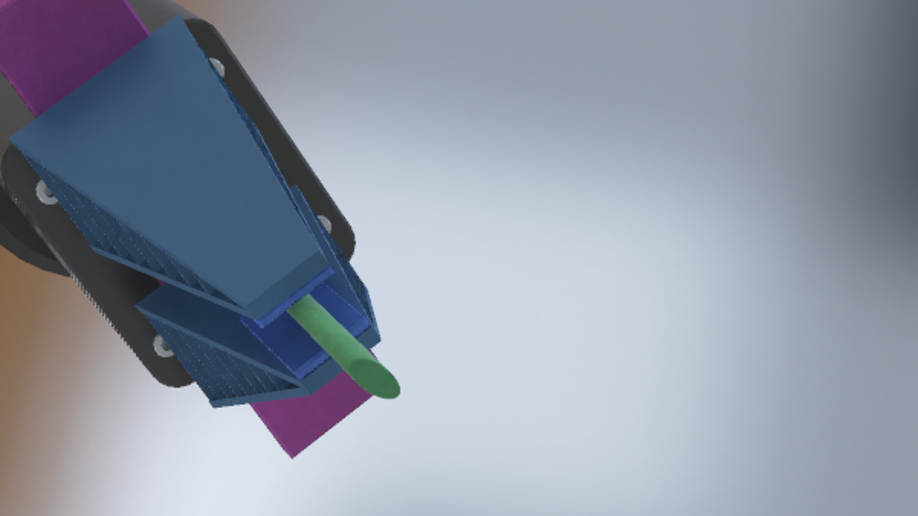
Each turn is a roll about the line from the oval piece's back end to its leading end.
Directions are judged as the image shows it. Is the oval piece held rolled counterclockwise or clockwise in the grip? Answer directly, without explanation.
Counterclockwise
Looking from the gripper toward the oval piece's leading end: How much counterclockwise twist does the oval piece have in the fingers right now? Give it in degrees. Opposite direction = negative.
-17.9
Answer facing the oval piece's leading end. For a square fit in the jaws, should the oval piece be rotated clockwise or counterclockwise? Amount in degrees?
17.9 degrees clockwise
